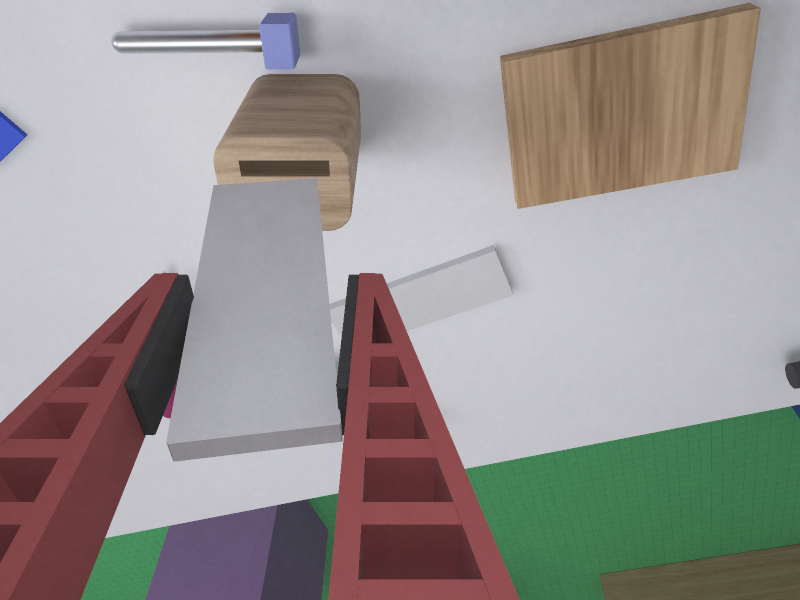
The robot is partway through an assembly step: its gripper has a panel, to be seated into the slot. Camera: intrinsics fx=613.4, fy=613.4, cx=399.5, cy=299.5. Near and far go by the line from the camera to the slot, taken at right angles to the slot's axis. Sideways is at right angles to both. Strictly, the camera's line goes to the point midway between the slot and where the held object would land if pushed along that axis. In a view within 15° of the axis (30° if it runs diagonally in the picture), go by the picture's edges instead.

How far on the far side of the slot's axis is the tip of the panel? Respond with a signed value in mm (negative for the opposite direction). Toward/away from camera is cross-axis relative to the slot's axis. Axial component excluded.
-4.7
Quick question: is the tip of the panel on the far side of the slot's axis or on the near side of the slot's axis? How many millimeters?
4.7 mm to the near side
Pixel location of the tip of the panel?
[267, 189]
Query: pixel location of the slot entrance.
[284, 168]
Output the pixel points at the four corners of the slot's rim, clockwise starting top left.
[238, 160], [328, 160], [330, 176], [241, 176]
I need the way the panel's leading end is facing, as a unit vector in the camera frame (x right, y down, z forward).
[-0.15, -0.61, 0.78]
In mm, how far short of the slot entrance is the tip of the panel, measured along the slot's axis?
21.1 mm
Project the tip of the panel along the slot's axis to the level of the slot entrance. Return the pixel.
[281, 149]
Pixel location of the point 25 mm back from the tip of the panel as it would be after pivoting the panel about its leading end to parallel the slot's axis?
[244, 251]
